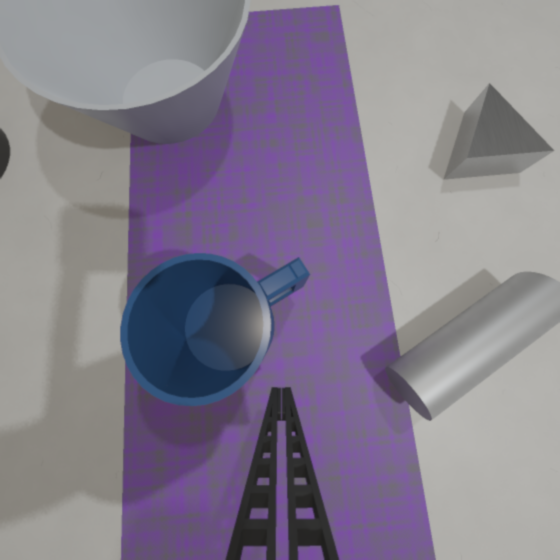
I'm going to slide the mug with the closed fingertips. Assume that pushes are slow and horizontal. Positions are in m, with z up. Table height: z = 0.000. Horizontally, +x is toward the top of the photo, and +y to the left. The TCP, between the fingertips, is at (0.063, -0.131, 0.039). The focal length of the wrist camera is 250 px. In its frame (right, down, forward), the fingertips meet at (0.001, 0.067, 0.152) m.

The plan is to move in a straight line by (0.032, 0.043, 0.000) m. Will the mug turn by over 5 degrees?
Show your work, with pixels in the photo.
The push goes from (281, 390) to (212, 337).
In the photo, it goes mostly left.
The center of mass is at (226, 320).
The push's line passes below the center of mass.
Pushing left, below the center of mass, turns it clockwise.
Answer: Yes.

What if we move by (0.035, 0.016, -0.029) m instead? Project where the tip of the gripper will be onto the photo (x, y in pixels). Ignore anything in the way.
(259, 331)

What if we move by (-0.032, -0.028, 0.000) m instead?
(328, 449)

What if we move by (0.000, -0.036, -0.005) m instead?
(338, 388)
